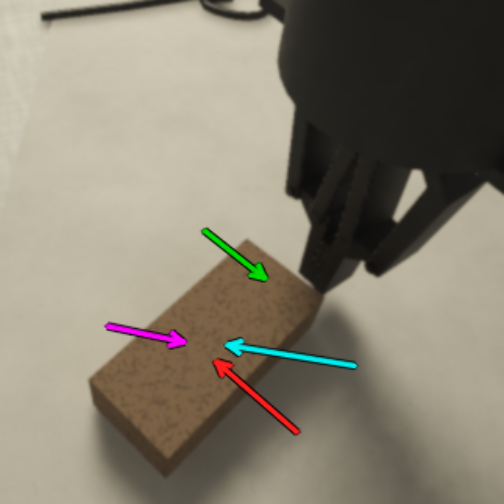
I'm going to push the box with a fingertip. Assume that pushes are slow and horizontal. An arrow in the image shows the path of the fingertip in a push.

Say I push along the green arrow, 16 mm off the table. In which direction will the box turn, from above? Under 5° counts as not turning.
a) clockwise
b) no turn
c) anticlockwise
a
